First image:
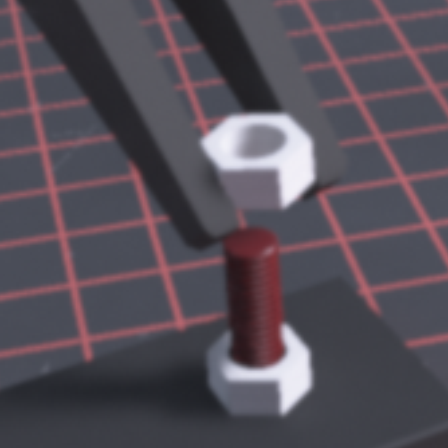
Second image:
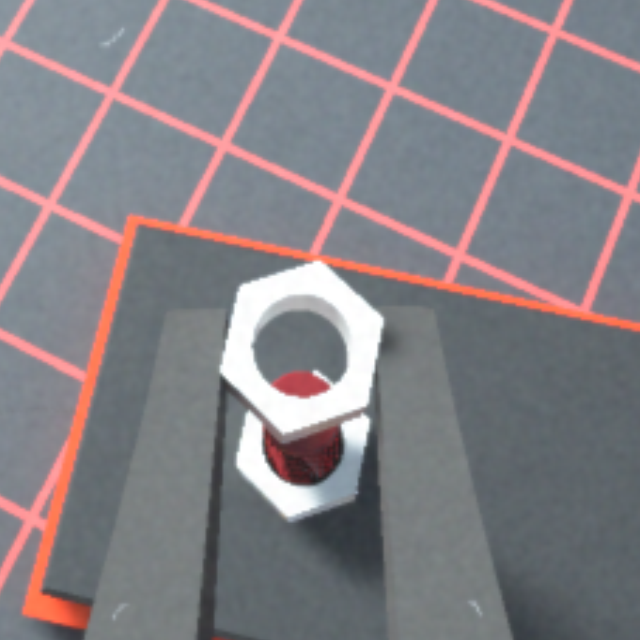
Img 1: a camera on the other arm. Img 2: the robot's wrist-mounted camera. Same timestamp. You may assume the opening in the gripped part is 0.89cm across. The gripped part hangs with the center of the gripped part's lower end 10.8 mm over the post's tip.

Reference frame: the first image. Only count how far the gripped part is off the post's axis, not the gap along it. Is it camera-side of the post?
Yes.
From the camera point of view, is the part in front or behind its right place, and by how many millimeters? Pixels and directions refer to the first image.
In front, 2.4 mm
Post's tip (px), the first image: x=250, y=240
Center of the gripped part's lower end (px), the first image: x=259, y=183
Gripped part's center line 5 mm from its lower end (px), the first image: x=255, y=152
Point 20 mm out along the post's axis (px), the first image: x=241, y=116
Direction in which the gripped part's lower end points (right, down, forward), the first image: [0.09, 0.83, 0.55]
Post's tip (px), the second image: x=300, y=412
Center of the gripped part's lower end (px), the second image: x=299, y=359
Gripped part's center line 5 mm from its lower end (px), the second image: x=301, y=348
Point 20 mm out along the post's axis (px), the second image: x=298, y=375
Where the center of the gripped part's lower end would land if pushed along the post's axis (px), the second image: x=301, y=380
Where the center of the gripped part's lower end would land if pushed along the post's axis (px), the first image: x=263, y=249
